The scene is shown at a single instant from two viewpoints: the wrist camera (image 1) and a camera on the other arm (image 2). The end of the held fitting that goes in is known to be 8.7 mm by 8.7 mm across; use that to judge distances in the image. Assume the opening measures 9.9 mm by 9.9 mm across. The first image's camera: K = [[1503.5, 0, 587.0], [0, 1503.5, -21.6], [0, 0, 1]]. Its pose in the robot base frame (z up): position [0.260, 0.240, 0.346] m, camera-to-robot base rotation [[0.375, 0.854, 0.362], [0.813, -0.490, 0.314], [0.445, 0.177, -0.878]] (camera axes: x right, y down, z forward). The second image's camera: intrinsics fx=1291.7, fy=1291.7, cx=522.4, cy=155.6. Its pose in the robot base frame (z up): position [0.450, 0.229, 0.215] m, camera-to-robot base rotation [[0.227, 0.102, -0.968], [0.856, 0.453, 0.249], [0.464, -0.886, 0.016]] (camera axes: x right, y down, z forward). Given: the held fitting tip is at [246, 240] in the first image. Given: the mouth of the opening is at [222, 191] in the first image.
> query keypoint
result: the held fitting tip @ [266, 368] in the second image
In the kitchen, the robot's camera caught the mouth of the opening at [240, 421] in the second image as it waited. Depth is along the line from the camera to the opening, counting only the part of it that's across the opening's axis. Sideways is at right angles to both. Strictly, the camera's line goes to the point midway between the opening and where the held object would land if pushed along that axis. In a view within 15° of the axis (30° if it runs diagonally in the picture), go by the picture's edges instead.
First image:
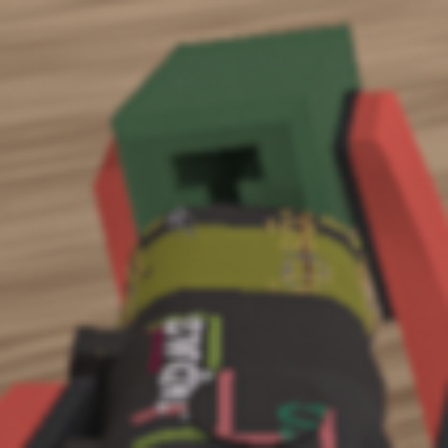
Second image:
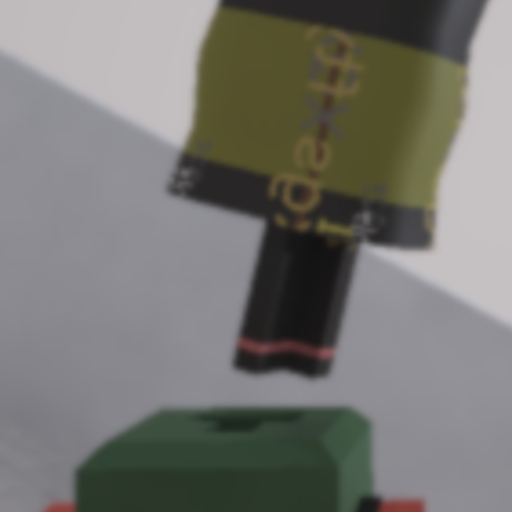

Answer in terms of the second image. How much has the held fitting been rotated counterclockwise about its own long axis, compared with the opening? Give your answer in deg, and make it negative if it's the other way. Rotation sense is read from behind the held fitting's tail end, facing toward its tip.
-17
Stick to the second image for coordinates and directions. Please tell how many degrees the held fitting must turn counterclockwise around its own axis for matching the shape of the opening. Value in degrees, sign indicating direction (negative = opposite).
17
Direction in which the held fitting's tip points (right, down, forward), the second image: [-0.23, 0.97, -0.01]
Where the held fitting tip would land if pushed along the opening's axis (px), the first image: [258, 219]
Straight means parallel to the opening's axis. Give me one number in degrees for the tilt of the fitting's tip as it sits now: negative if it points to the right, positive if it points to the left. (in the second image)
+14°
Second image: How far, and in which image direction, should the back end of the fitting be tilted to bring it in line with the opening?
14° to the left
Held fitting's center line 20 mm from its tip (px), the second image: [316, 157]
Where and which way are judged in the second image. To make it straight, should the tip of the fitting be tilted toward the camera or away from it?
The tip should be tilted 3° toward the camera.
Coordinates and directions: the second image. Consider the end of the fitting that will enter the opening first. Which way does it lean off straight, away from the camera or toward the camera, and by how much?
Away from the camera, 3°
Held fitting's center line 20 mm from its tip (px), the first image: [245, 323]
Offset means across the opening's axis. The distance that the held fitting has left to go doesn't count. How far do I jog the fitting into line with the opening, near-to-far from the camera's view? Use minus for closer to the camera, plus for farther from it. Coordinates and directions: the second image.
+4.5 mm
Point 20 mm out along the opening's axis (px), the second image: [238, 210]
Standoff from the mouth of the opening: 5.5 mm
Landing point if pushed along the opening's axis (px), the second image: [267, 428]
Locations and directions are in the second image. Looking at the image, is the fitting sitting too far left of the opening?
No
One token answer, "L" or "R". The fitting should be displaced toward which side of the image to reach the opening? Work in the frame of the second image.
L
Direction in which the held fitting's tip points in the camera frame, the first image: [-0.21, -0.24, 0.95]
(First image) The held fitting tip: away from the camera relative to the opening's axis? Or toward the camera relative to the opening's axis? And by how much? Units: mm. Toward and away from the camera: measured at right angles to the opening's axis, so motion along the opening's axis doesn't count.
0.8 mm away
